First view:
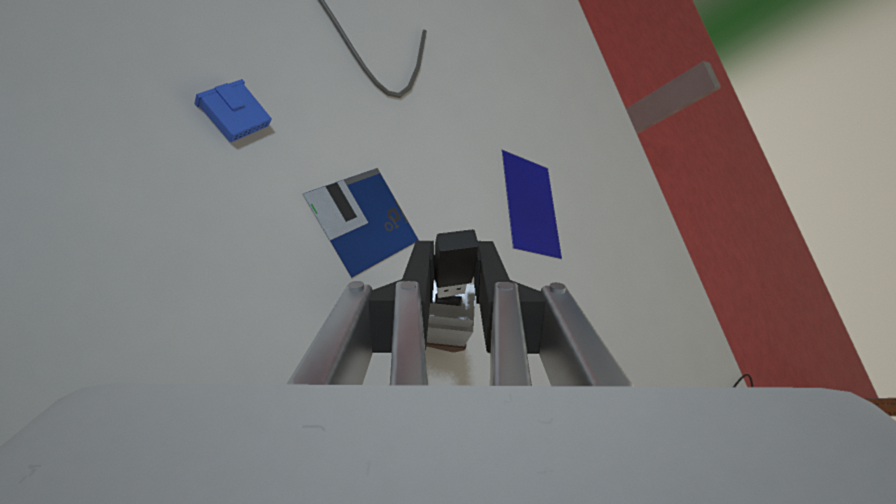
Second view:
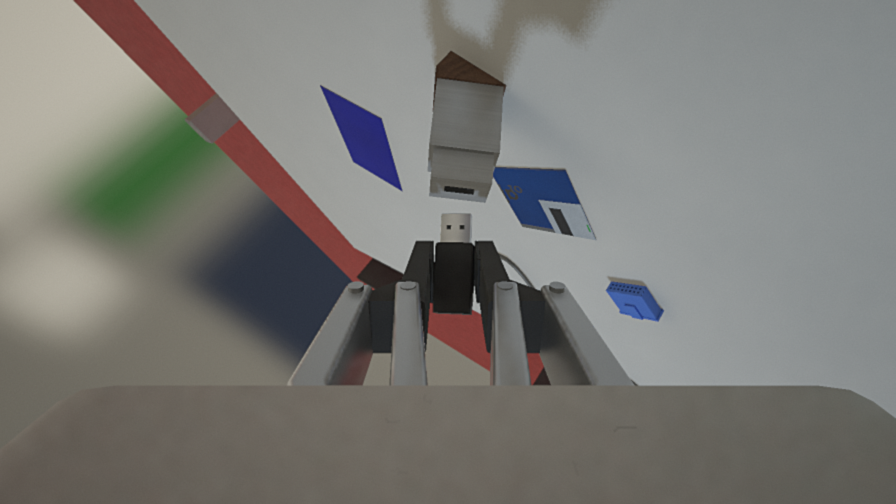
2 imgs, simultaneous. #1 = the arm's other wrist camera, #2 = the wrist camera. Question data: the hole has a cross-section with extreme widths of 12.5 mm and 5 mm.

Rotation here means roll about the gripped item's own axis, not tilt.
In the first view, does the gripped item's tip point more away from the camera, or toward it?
Away
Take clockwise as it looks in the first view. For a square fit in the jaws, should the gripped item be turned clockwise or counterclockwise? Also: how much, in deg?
Clockwise, 11°
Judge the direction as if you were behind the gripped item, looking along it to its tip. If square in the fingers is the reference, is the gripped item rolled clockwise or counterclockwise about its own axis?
Counterclockwise
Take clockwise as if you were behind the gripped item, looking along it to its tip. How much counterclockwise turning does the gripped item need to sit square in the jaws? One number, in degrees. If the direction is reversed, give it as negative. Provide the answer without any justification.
-11
